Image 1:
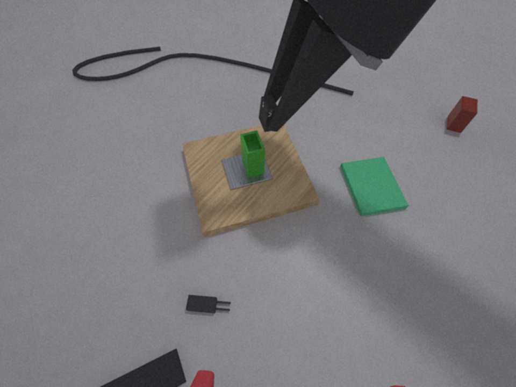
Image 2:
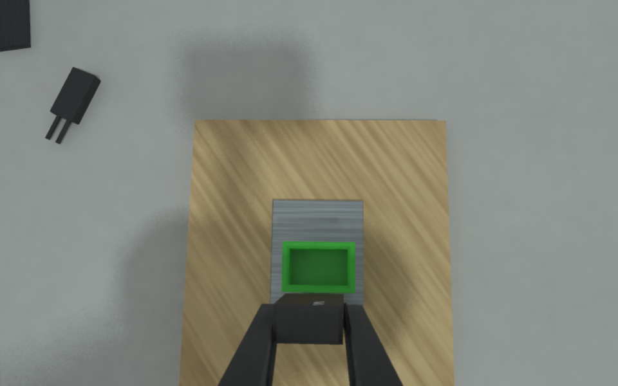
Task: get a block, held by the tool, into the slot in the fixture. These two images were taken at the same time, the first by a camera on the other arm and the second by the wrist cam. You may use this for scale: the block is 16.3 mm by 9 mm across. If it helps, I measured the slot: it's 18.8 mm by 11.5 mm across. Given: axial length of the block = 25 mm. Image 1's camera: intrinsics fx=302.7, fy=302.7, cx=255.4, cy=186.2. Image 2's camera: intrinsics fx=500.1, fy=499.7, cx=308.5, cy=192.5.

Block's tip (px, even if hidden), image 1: (266, 124)
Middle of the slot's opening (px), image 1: (252, 141)
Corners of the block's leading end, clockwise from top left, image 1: (259, 119), (267, 117), (273, 130), (265, 131)
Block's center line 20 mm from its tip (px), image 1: (269, 106)
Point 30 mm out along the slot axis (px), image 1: (251, 116)
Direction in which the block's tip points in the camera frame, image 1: [-0.09, 0.52, 0.85]
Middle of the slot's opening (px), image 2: (318, 266)
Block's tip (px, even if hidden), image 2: (314, 309)
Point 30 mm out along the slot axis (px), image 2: (316, 263)
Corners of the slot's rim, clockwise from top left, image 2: (289, 248), (348, 249), (348, 285), (288, 284)
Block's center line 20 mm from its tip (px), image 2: (309, 321)
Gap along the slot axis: 17.4 mm
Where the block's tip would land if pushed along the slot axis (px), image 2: (315, 306)
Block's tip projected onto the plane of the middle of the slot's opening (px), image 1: (266, 138)
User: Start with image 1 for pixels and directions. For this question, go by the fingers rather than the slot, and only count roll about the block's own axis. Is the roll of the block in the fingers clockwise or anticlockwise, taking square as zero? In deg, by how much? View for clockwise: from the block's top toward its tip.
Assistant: 0°
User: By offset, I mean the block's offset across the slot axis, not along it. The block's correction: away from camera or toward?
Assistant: Toward the camera.
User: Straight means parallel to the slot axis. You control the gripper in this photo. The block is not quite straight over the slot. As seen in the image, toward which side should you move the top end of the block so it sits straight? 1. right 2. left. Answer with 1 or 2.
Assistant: 2
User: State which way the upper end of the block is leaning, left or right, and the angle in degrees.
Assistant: Right, 6 degrees
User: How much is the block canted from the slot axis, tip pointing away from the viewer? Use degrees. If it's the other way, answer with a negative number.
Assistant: 1
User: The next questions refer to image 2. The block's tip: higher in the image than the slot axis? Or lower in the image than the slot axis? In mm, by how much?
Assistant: Lower, 12.4 mm
